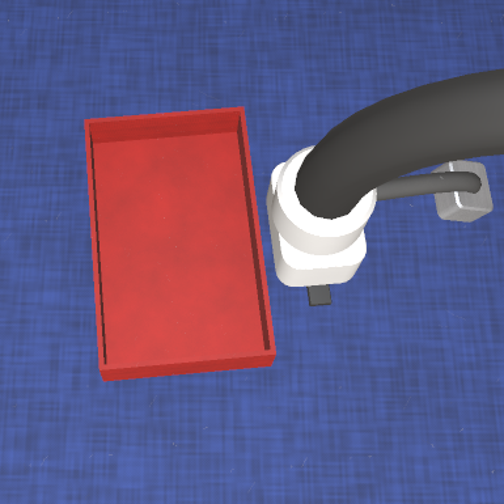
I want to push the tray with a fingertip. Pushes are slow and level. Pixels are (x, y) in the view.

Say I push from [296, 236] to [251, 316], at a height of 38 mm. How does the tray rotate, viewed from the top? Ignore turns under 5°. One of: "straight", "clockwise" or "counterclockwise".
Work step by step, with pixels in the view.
In the view, it goes mostly down.
The center of mass is at [175, 243]. Projected to the push's height, it's at [175, 233].
The push's line passes right of the center of mass.
Pushing down, right of the center of mass, turns it clockwise.
Answer: clockwise
